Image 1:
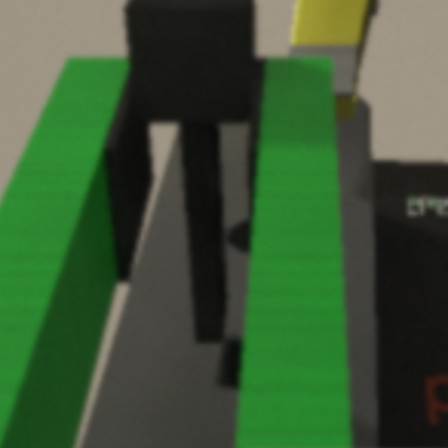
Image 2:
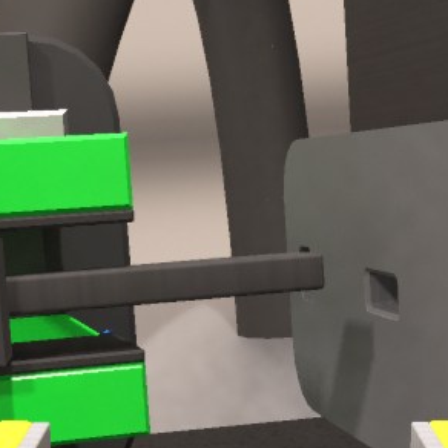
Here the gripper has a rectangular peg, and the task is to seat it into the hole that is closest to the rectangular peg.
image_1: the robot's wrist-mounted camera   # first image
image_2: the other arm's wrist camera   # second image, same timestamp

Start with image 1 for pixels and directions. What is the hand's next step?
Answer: Turn the rectangular peg 3° clockwise, as seen from its tail end. Shift the rectangular peg 0.0041 m right. Then push it straight in.
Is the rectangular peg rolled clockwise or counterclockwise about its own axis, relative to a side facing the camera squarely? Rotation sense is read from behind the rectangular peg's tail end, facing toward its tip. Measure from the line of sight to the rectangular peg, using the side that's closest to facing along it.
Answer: clockwise
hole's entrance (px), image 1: (237, 360)
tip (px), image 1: (211, 320)
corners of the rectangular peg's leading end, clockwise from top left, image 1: (200, 297), (228, 297), (223, 344), (193, 344)
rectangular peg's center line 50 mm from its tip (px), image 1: (195, 46)
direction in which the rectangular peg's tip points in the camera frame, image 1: [0.00, 0.88, 0.48]
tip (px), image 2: (310, 269)
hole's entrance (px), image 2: (380, 293)
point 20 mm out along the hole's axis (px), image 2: (240, 307)
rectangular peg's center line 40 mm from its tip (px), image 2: (15, 294)
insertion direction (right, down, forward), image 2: [0.97, -0.10, 0.20]
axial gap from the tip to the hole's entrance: 0.0095 m
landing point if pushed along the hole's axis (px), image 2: (376, 263)
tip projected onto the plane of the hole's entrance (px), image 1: (213, 363)
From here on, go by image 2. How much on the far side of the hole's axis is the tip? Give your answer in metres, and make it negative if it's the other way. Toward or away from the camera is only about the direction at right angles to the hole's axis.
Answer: 0.0005
